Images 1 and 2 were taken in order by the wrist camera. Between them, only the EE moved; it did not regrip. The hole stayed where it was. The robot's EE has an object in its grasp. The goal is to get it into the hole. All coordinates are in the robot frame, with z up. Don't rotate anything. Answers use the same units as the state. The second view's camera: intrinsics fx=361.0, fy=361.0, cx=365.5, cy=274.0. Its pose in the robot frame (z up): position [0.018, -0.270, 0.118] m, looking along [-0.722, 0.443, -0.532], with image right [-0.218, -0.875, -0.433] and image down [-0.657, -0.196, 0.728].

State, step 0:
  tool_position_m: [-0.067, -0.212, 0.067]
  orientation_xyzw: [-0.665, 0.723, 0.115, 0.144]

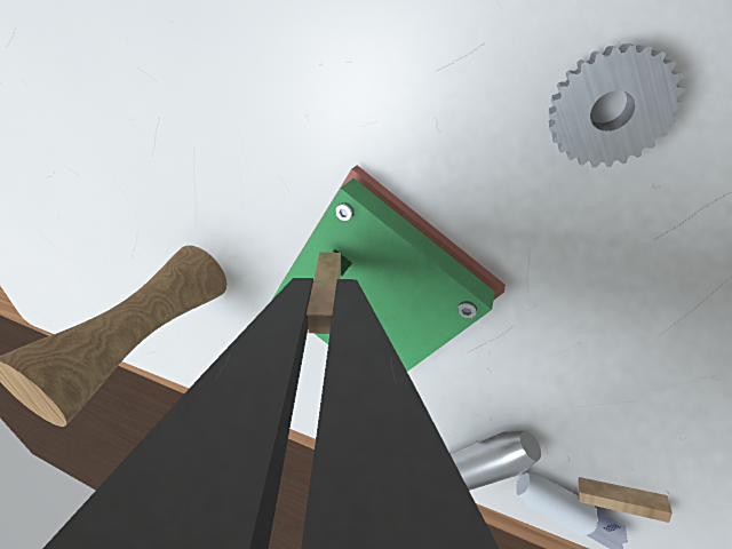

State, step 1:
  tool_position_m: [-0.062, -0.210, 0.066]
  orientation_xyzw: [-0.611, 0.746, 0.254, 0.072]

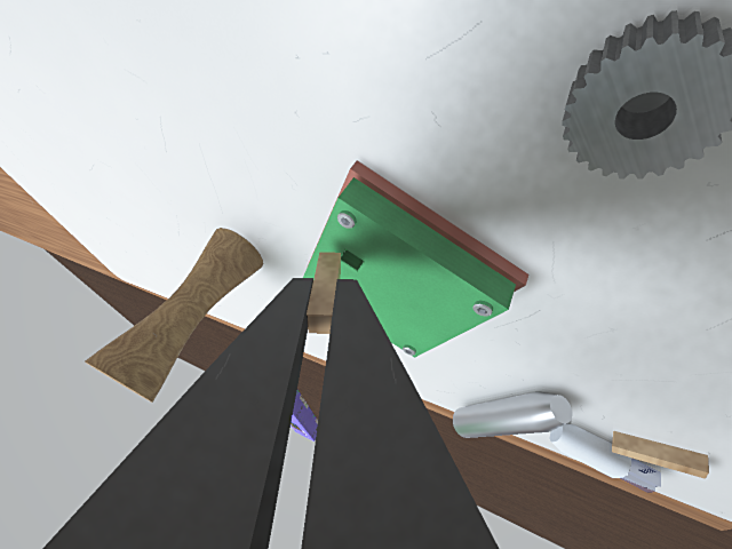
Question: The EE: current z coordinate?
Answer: 0.066 m
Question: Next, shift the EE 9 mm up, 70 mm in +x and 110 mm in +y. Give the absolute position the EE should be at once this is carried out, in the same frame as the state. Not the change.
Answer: [0.008, -0.100, 0.075]
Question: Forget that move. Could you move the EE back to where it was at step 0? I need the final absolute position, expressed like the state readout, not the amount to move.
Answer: [-0.067, -0.212, 0.067]
